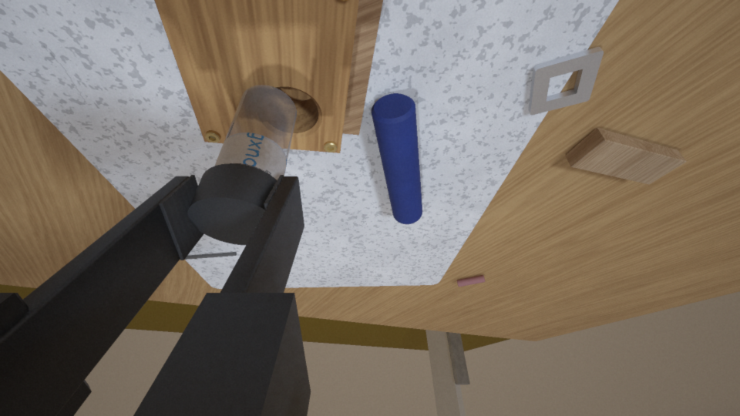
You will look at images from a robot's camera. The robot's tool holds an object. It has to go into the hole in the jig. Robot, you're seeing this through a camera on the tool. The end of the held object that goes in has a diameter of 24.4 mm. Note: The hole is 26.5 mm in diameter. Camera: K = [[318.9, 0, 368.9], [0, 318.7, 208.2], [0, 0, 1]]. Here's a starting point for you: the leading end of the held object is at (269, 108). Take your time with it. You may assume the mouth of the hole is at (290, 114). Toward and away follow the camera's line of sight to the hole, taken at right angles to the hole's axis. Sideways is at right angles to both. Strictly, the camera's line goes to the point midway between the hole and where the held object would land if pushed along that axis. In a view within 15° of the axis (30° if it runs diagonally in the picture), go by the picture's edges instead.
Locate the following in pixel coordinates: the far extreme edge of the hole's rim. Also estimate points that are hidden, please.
(285, 134)

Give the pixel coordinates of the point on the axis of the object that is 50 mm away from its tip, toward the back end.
(244, 195)

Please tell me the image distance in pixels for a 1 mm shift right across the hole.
2.2

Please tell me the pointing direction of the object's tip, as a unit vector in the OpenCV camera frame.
[0.00, -0.81, 0.59]

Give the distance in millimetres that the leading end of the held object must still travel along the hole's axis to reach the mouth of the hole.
2 mm

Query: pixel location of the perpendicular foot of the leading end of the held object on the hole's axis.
(289, 117)

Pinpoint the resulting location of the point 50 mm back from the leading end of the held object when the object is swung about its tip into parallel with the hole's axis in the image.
(251, 197)

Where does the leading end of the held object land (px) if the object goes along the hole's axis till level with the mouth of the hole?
(270, 104)

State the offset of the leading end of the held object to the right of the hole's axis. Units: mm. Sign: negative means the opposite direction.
-9

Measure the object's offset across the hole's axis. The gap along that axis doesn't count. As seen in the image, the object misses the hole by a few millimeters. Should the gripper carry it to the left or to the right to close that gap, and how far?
To the right, 9 mm

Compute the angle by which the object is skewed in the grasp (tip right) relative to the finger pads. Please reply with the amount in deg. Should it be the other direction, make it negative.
0

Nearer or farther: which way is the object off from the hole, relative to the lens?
Nearer
